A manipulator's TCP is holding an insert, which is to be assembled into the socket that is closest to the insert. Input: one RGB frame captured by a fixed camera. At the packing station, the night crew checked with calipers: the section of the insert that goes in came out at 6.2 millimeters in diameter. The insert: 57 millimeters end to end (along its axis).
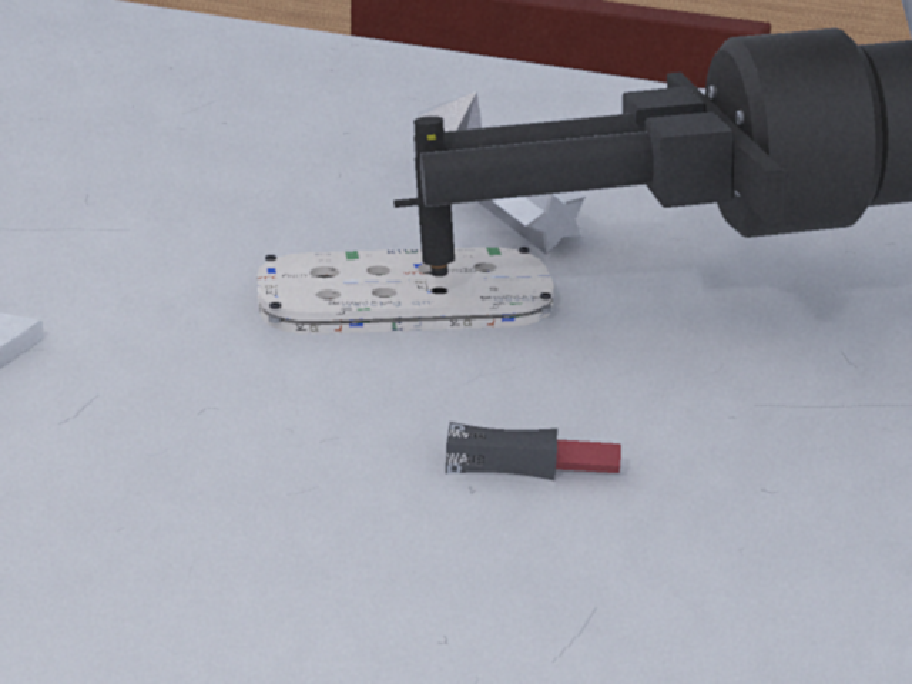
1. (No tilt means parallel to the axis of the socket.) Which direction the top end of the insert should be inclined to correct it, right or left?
It should be inclined to the right.
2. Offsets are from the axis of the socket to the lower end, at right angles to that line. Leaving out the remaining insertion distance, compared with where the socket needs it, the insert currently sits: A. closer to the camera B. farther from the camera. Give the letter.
A
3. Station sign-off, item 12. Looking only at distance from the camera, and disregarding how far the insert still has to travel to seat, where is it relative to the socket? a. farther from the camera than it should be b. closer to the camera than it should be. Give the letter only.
b
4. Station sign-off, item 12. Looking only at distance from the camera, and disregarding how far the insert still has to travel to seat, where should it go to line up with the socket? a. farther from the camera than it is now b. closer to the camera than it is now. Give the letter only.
a
